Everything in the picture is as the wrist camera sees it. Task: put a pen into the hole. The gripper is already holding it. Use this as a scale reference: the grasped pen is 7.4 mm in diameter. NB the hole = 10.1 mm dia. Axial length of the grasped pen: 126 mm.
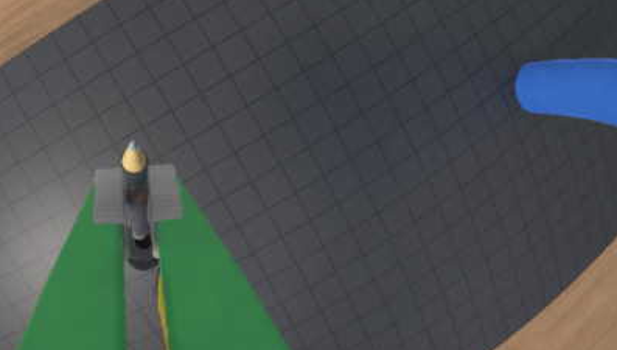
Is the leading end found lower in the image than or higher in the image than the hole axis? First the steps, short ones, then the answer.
Leading end at (139, 232), hole at (143, 240)
Gap along the axis ≈ 38.9 mm
Pushed straight in, it lands at (140, 243)
Its miss has a component of 2.8 px toward the bottom of the picture
Scale that way ≈ 1.7 px/mm
Offset = 2.8 / 1.7 = 1.6 mm
=> Lower

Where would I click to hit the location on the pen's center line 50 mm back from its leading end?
(137, 211)

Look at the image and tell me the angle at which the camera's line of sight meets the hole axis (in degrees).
9°

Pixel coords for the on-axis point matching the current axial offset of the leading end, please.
(143, 229)
